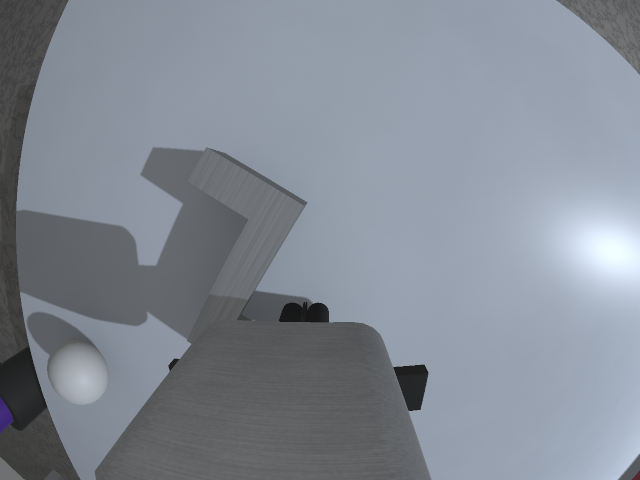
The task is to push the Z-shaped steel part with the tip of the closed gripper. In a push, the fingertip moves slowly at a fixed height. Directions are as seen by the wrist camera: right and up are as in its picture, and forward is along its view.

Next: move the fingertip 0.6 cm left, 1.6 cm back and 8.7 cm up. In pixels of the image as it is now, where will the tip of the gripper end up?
(291, 137)

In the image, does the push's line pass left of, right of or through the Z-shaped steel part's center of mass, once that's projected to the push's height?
Right of it

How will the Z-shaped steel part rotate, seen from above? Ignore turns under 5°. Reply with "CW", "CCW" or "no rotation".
CCW
